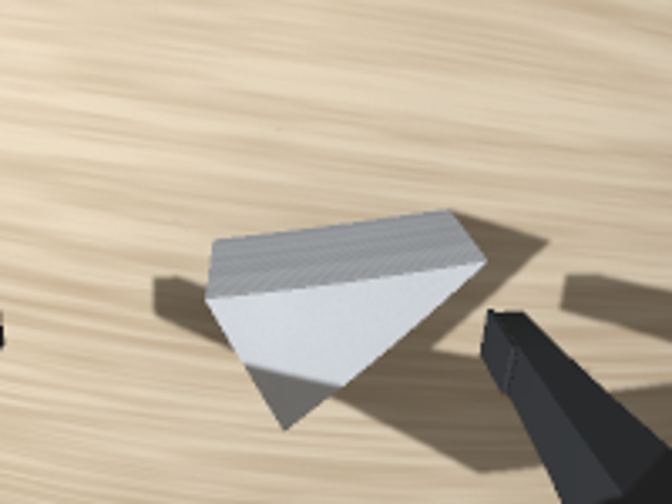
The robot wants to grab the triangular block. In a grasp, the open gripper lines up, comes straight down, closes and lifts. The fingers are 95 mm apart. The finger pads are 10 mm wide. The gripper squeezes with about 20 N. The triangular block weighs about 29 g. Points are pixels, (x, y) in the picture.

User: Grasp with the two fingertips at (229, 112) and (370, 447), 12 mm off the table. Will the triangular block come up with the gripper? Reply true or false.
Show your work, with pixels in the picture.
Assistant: Way in: clear.
The fingers overlap it by 20 mm from their tips.
Width at the pads: 29 mm
Once gripped, the pads press on it about 20° from head-on.
Weight: about 29 g
Center of mass: (319, 301), 3 mm horizontally from the middle of where it's gripped
The pads can hold that.
Answer: true
